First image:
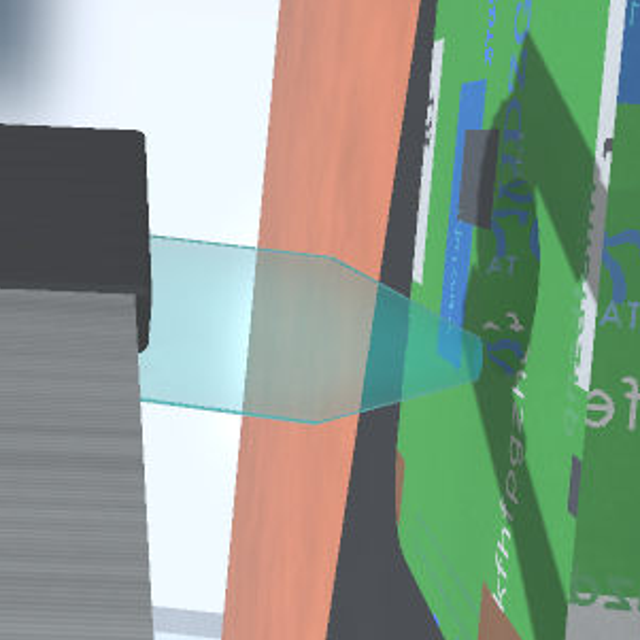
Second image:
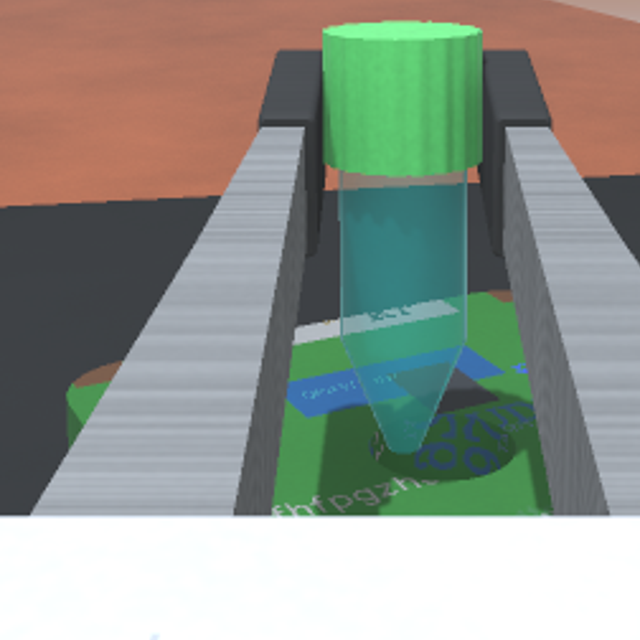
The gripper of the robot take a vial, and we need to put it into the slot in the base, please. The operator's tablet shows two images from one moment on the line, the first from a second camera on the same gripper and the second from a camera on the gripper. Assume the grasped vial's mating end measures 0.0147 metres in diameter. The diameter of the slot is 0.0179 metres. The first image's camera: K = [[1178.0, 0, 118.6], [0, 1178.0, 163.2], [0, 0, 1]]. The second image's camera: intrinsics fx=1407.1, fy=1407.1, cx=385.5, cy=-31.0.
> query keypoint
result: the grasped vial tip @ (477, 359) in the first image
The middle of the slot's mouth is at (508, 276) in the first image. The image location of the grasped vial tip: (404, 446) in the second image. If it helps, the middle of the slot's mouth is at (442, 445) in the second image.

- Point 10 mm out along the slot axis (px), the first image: (395, 266)
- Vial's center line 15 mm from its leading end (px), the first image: (303, 337)
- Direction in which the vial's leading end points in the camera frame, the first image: [0.99, 0.11, -0.11]
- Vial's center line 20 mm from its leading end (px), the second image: (403, 278)
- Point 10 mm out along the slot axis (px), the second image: (442, 366)
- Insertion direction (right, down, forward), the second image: [0.01, 0.99, 0.12]
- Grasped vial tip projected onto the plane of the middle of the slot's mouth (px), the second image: (404, 470)
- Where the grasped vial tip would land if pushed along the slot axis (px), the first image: (511, 362)

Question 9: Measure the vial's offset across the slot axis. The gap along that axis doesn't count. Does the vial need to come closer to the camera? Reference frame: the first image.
No.

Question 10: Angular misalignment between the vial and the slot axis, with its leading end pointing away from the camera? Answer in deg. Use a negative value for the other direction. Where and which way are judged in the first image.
-2

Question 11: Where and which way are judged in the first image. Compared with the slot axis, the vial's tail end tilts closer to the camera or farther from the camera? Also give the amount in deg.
2° farther

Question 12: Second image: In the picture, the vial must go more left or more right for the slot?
More right

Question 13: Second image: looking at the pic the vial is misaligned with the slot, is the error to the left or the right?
to the left
